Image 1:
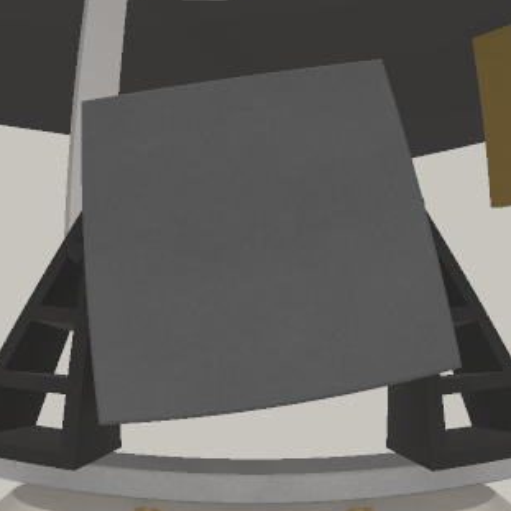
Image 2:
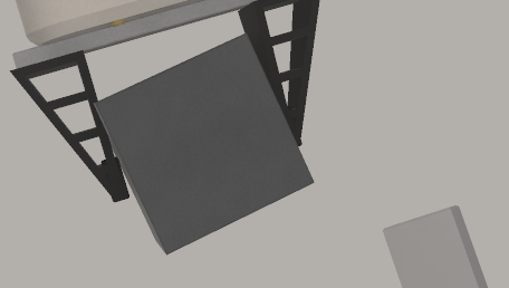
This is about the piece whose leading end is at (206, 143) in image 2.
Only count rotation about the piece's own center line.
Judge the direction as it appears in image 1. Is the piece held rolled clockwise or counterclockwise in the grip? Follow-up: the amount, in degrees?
9 deg counterclockwise
